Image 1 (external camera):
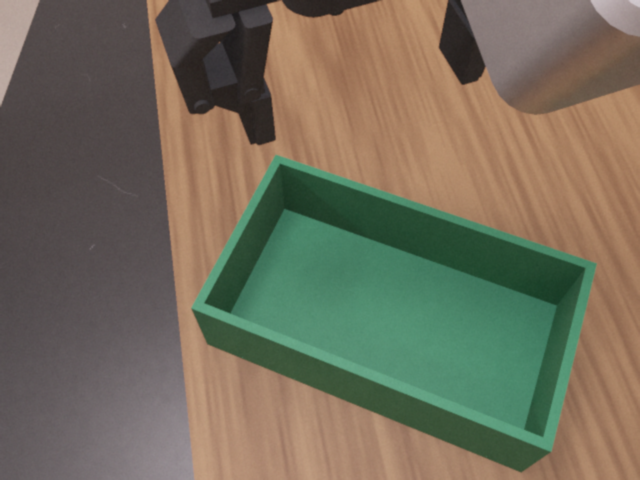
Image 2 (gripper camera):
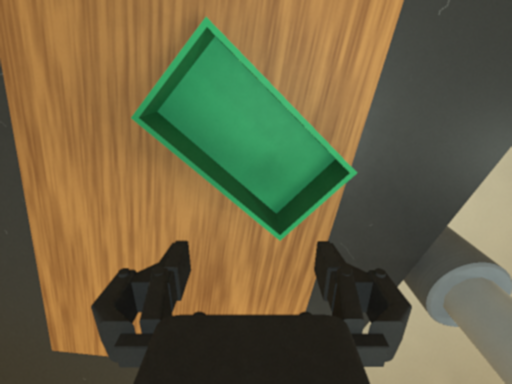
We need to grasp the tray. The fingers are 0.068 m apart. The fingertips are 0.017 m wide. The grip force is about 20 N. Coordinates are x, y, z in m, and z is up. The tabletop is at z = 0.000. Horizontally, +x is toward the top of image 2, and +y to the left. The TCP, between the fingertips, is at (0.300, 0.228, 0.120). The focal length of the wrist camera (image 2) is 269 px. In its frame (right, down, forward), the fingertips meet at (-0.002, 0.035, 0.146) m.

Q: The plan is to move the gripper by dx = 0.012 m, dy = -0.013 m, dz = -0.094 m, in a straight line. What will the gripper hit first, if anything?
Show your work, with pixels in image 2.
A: Path of the gripper's tip: (252, 255) to (268, 176)
Height above the table: 0.120 m to 0.026 m
After 0.077 m, a finger hits the tray at (215, 187).
Answer: The tray
